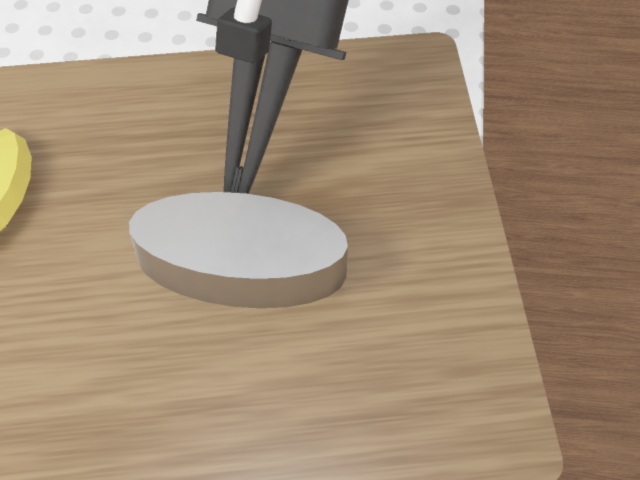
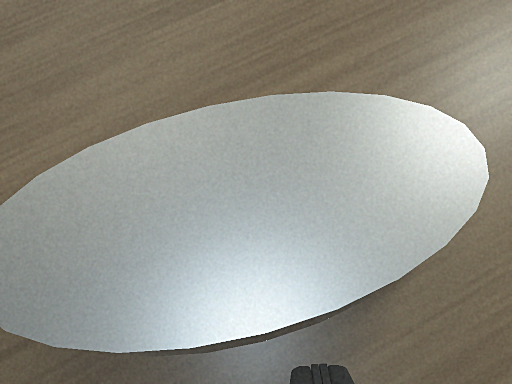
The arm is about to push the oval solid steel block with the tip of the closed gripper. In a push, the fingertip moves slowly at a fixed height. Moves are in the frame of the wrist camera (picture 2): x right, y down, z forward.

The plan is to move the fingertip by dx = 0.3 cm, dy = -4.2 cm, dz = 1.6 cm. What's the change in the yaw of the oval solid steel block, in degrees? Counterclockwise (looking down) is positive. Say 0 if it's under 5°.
22
